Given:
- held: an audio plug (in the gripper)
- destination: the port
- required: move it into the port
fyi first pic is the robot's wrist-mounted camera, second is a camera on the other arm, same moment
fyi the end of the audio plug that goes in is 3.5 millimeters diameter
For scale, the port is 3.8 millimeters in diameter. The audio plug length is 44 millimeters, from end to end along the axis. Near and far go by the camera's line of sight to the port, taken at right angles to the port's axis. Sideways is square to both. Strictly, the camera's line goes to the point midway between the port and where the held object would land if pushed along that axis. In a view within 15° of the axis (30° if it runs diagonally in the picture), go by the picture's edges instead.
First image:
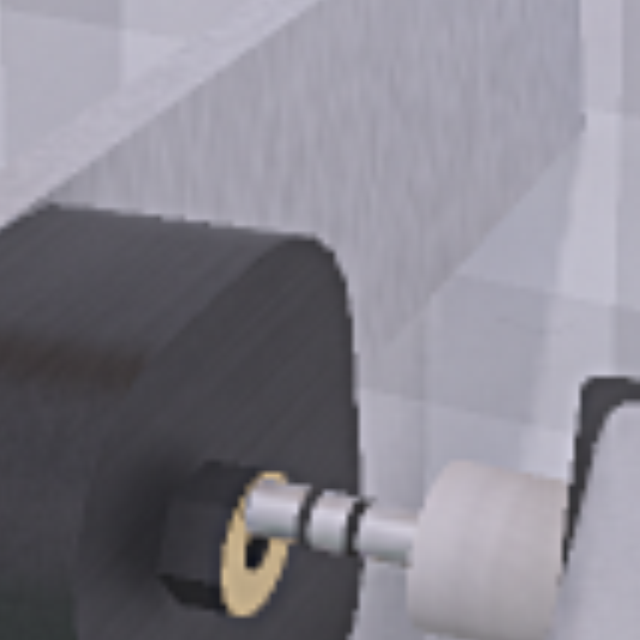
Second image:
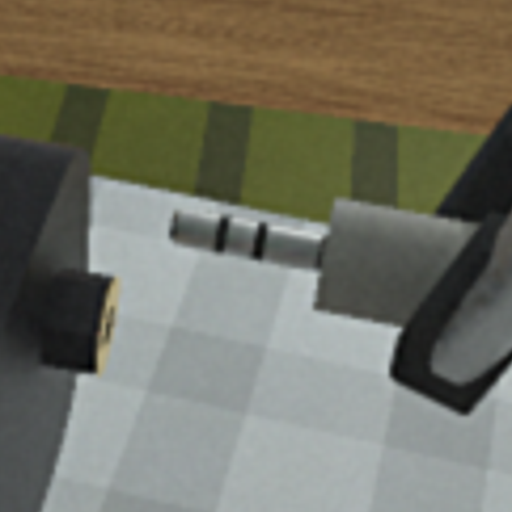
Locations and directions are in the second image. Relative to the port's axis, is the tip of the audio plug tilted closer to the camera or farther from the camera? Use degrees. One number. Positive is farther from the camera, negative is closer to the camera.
+1.6
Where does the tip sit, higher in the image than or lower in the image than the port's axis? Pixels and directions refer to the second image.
higher
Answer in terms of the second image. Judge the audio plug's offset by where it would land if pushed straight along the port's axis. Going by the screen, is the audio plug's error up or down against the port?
The error is up on the screen.
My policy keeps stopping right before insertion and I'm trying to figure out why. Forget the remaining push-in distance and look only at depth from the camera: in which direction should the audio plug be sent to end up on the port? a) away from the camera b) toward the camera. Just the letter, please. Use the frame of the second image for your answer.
b
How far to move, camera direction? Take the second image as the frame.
1.7 mm toward the camera.
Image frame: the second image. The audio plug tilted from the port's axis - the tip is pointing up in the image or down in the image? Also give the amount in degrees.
1.3 degrees up
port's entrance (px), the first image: (257, 542)
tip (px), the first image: (252, 504)
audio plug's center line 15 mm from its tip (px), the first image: (456, 547)
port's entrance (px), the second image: (108, 325)
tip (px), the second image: (172, 225)
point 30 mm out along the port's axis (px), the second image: (440, 384)
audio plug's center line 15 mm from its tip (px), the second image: (335, 256)
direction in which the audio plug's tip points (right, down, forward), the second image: [-0.97, -0.20, 0.13]
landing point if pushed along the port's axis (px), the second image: (129, 217)
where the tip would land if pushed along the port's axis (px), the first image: (200, 495)
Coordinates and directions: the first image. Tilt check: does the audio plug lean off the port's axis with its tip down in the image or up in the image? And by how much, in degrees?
1.7 degrees up
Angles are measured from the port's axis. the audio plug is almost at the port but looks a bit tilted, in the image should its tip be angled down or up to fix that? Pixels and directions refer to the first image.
its tip should be angled down.
